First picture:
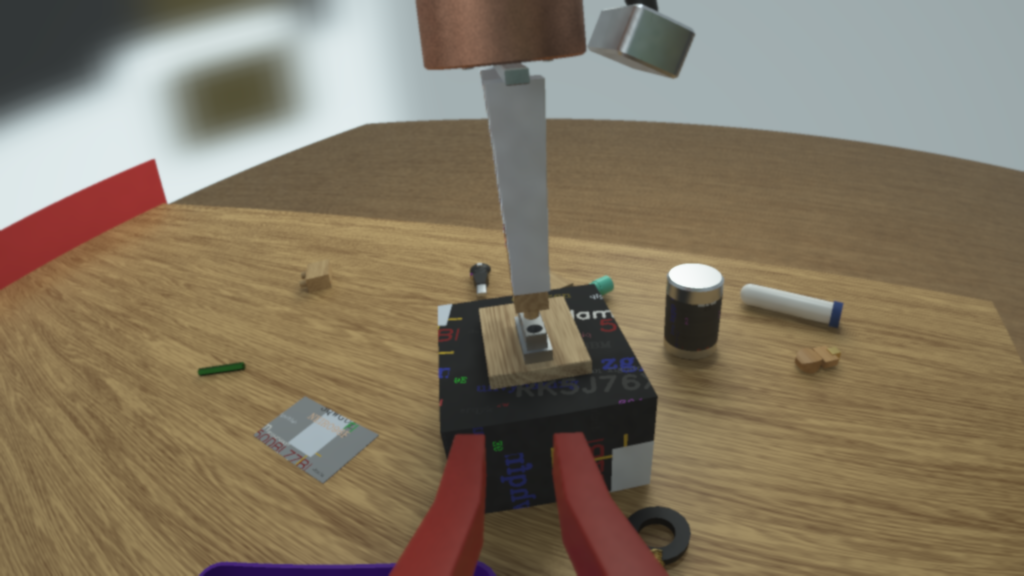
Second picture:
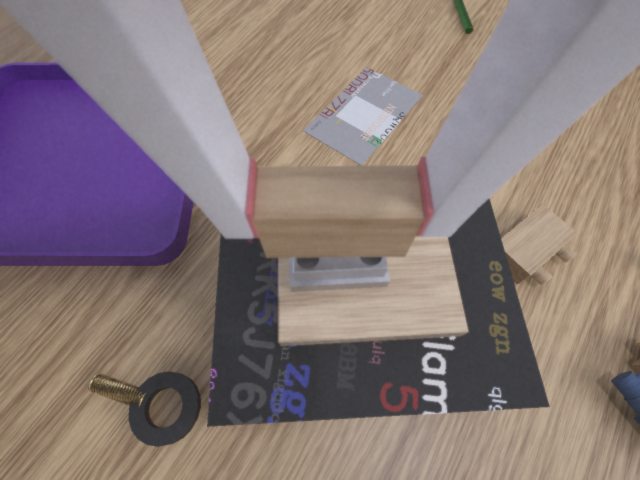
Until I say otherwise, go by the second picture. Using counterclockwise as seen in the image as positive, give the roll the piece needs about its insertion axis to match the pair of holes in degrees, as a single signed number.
2.8

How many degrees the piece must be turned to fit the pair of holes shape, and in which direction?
2.8° counterclockwise

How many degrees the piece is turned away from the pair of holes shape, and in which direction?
2.8° clockwise

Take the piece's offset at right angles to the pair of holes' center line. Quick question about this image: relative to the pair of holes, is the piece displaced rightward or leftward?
It's displaced leftward.

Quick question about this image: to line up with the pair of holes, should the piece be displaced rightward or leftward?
It should be displaced rightward.

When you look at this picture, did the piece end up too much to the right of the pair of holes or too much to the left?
left
